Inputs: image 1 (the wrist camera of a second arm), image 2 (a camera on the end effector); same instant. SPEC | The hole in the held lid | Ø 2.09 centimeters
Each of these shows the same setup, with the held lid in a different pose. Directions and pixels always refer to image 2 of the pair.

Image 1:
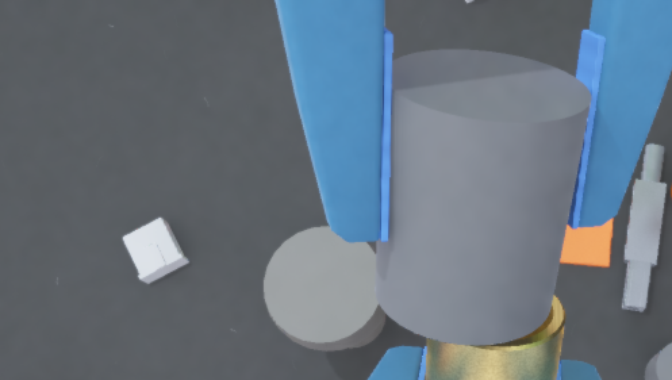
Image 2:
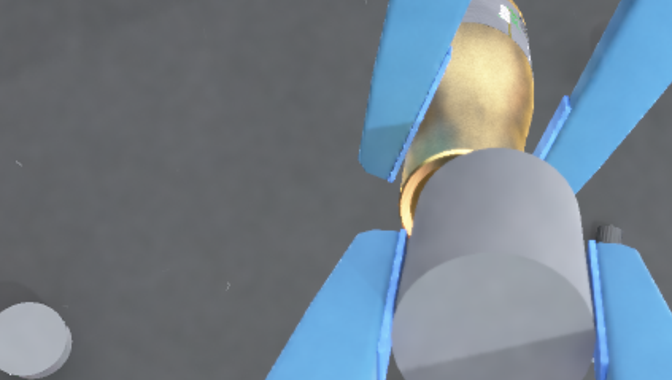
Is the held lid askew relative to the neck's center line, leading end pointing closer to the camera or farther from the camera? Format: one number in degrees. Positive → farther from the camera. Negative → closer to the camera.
2

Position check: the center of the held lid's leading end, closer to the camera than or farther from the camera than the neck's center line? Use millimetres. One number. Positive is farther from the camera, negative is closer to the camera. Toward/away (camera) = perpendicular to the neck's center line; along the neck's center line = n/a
0.6

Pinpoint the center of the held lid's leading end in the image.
x=497, y=222

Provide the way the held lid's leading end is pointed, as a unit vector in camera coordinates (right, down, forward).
[0.00, -0.43, 0.90]

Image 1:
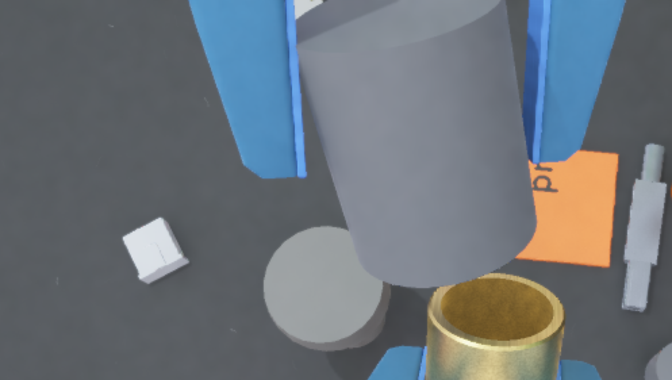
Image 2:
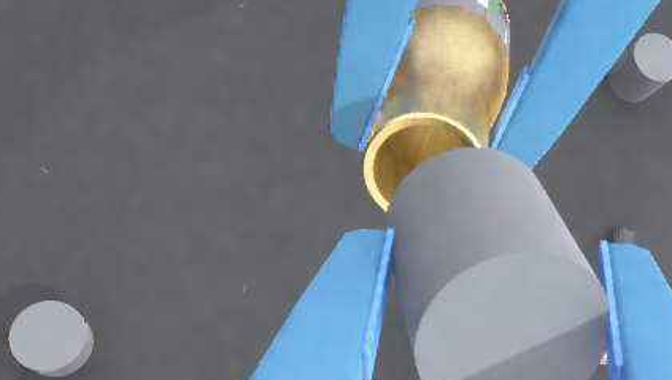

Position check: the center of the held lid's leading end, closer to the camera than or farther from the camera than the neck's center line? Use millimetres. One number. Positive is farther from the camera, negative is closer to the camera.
1.6

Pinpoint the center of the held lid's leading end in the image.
x=466, y=221

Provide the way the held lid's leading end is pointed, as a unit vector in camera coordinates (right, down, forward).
[-0.24, -0.43, 0.87]
